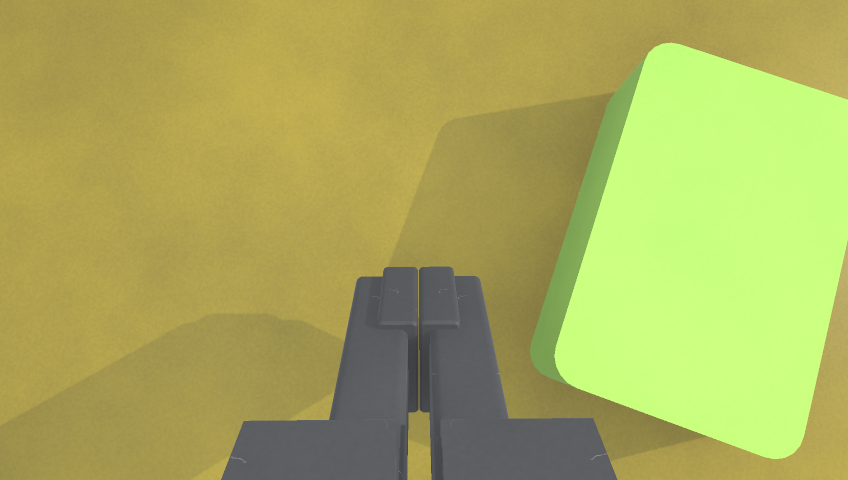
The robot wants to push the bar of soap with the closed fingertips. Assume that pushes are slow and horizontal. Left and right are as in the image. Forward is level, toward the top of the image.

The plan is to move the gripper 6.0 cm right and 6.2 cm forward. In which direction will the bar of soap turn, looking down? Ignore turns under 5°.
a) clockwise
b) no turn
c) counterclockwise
a
